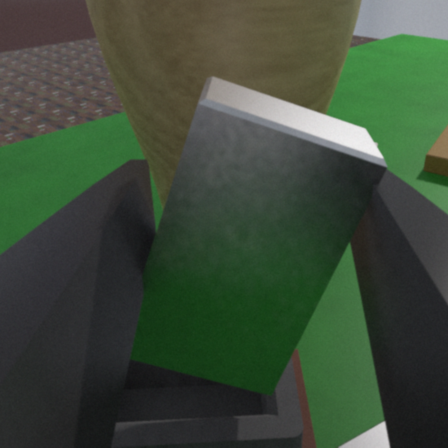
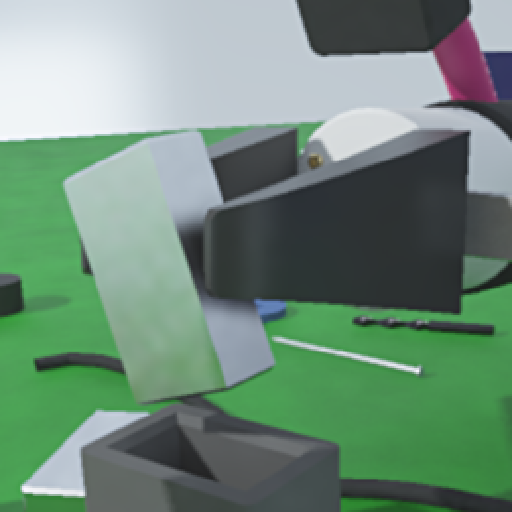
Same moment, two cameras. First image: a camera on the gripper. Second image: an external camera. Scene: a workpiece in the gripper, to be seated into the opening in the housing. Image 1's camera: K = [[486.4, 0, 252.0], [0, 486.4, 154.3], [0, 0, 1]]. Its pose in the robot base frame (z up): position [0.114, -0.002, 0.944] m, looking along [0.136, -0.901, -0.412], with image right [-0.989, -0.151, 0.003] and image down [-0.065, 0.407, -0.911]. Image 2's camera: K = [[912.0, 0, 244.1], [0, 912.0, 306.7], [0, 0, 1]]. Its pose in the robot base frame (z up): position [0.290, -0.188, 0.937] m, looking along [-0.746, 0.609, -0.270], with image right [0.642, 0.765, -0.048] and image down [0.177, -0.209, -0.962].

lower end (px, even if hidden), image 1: [198, 349]
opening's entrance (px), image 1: [184, 372]
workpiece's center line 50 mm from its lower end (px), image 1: [285, 136]
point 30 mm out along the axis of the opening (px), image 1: [176, 263]
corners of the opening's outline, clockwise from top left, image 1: [113, 342], [260, 336], [267, 407], [94, 417]
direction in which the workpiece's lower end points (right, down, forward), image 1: [-0.33, 0.87, 0.37]
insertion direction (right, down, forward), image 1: [0.00, 0.91, 0.41]
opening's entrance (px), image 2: [207, 447]
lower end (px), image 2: [205, 388]
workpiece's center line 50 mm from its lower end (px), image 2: [134, 172]
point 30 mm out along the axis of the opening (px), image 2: [199, 316]
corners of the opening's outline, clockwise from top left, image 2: [118, 445], [177, 416], [300, 449], [243, 484]
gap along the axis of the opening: 11.6 mm
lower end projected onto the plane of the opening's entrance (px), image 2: [208, 436]
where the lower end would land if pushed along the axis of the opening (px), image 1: [200, 389]
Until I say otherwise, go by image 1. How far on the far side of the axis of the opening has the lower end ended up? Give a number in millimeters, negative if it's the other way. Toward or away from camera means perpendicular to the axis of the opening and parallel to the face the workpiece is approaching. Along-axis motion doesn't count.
-4.9
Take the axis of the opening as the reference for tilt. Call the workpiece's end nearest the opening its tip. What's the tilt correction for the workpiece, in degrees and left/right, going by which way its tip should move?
19° right
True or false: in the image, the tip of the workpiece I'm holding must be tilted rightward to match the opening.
True
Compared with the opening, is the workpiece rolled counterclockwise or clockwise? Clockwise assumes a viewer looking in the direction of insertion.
clockwise
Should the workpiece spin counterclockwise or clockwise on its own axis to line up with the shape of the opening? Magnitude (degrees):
counterclockwise, 4°
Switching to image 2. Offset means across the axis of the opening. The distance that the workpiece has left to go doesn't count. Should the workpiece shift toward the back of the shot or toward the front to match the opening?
Toward the front
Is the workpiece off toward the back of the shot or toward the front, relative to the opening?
Toward the back
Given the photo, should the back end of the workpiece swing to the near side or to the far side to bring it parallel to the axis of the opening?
near side
